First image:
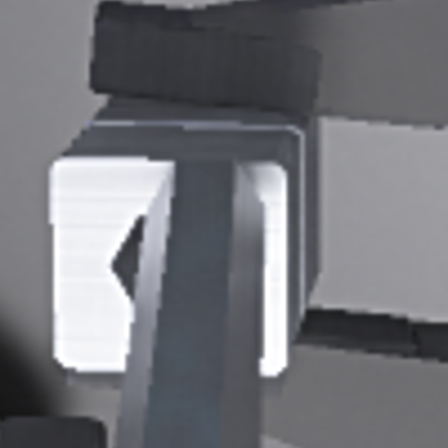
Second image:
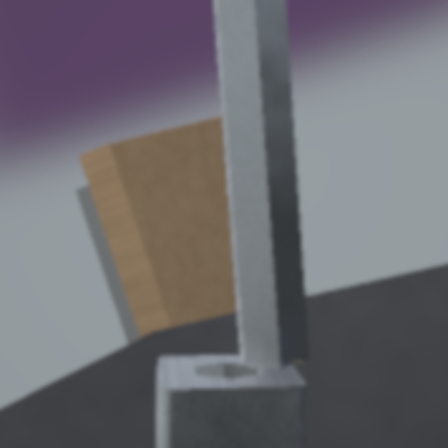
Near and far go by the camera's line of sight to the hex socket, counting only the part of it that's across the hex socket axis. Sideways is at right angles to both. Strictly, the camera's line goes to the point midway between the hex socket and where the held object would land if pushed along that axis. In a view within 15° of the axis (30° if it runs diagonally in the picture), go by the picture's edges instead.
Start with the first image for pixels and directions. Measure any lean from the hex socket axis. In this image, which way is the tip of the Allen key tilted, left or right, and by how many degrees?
Left, 8.0 degrees
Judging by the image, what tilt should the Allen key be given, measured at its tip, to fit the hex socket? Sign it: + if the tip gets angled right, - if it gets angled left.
8.0°
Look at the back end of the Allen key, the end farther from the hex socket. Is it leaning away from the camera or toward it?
Away
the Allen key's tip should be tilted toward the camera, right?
no
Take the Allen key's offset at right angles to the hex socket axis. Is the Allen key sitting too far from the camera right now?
No
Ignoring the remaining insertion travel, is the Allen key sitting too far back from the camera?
No.
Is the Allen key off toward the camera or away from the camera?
toward the camera
